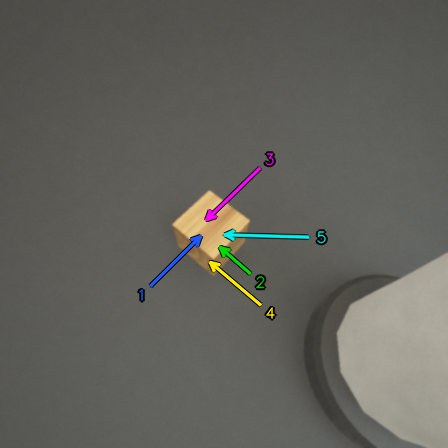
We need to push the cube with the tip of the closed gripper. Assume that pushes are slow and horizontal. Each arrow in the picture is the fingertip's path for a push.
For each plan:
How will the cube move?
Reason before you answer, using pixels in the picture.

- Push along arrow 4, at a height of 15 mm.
Center of mass: [211, 234]
Path: [260, 304] to [210, 262]
Looking along the push, its line passes 14 mm left of the center of mass.
Pushing on the left turns it clockwise.
Answer: It slides, and turns clockwise by about 20° (seen from above).
